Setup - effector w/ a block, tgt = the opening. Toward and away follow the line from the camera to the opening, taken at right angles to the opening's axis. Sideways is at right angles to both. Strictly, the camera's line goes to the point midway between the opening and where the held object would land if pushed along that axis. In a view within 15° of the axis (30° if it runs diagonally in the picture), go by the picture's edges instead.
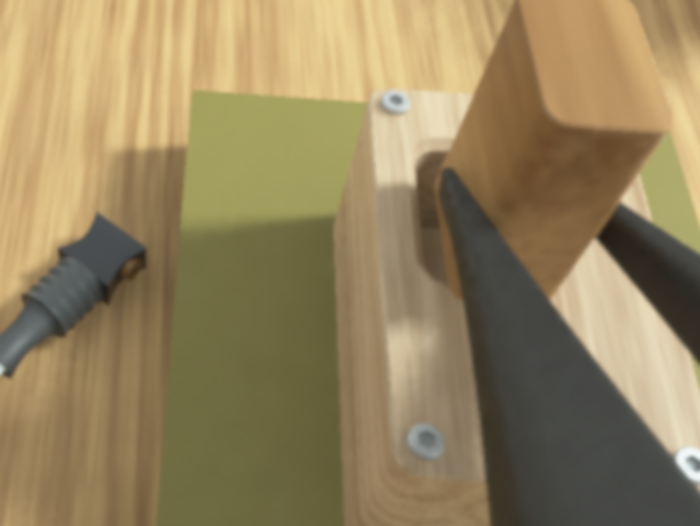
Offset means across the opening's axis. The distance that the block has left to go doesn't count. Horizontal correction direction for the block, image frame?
left
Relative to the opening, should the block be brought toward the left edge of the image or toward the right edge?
It should be brought toward the left edge.
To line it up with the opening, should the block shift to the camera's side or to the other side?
the other side
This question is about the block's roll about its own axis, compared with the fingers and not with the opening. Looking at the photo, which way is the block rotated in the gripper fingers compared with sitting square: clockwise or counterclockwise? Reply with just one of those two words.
clockwise
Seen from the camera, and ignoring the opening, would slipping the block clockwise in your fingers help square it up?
No
